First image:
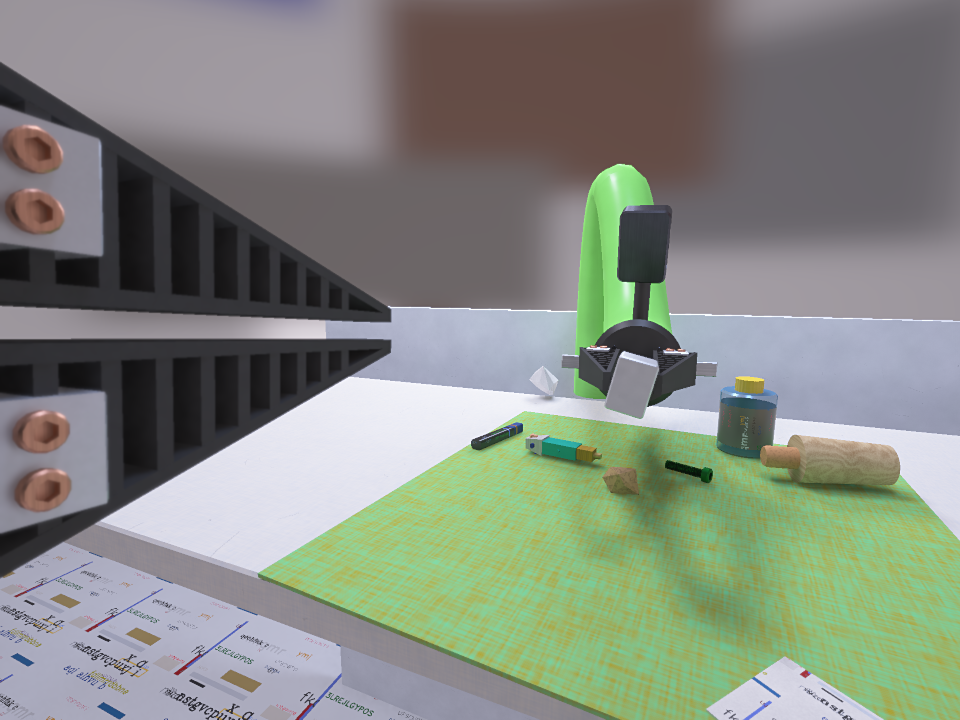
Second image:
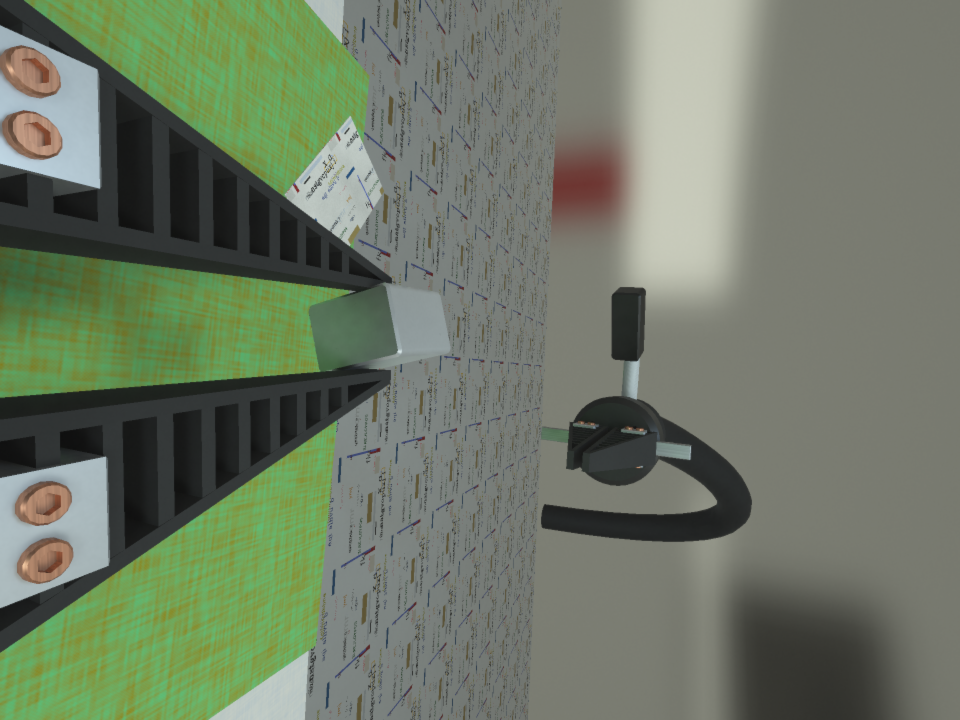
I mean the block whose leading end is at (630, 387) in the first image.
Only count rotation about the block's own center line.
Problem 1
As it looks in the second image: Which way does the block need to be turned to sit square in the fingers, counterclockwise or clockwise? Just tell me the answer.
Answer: Clockwise
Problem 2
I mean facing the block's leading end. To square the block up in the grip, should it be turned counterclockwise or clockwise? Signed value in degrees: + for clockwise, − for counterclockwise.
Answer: -14
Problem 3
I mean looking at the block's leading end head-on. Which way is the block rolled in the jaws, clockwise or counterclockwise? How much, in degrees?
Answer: Clockwise, 14°
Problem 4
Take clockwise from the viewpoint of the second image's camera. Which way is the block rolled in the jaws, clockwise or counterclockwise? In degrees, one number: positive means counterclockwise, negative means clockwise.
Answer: 14
